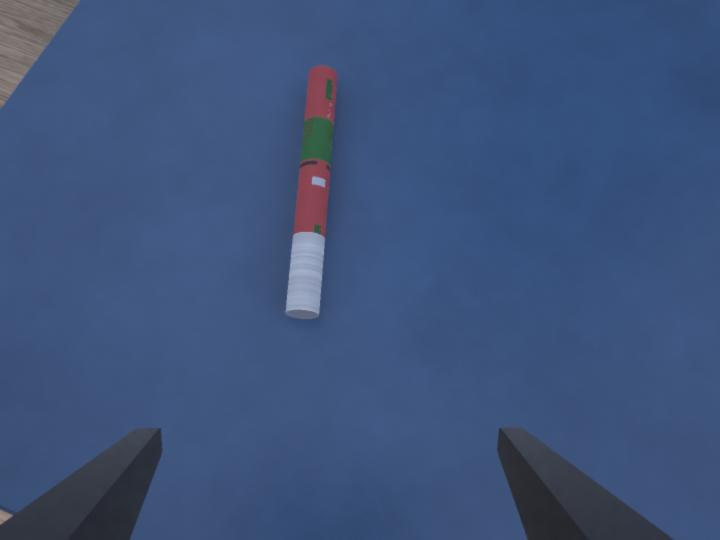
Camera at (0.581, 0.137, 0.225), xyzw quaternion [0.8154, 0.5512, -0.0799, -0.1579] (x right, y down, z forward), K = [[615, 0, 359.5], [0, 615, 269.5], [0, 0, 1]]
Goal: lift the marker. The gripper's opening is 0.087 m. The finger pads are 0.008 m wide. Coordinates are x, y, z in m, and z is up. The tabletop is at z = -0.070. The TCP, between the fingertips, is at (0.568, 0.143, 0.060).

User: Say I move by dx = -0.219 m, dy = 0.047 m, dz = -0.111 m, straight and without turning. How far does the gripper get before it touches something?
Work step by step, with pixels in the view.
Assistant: Path of the gripper's tip: (331, 438) to (266, 42)
Height above the table: 0.130 m to 0.019 m
Nothing is in the way.
Answer: All the way

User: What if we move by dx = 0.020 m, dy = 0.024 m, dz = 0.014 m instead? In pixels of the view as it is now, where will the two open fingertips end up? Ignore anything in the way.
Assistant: (271, 477) and (639, 475)

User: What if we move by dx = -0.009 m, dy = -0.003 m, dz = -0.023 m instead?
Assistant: (163, 420) and (456, 420)

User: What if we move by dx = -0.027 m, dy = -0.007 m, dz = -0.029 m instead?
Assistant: (138, 372) and (416, 372)

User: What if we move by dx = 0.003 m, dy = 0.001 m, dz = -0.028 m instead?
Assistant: (192, 457) and (482, 456)

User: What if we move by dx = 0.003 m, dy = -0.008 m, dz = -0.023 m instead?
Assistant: (158, 467) and (459, 466)

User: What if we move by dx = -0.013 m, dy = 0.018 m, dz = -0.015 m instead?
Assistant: (223, 375) and (520, 376)
